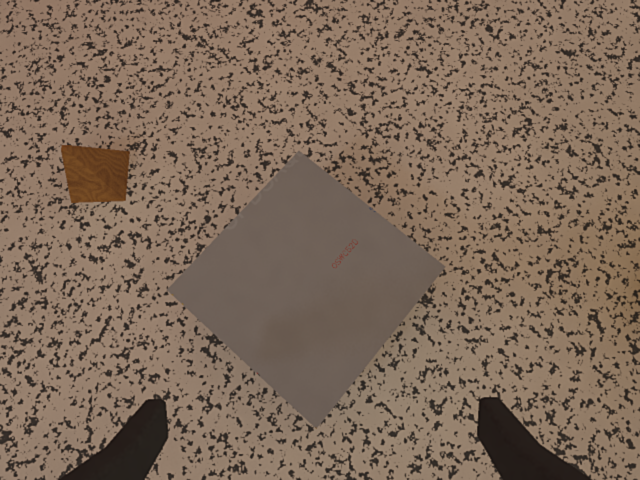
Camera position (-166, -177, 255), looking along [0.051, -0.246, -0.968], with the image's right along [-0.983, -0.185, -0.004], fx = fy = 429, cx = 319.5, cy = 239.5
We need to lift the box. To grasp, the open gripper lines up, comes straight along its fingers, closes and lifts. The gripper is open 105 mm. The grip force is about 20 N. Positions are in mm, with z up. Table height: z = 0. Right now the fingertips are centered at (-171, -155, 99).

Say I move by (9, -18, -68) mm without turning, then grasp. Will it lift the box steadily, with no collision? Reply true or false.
false

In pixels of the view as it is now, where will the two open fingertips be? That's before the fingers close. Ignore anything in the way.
(208, 357) and (416, 356)
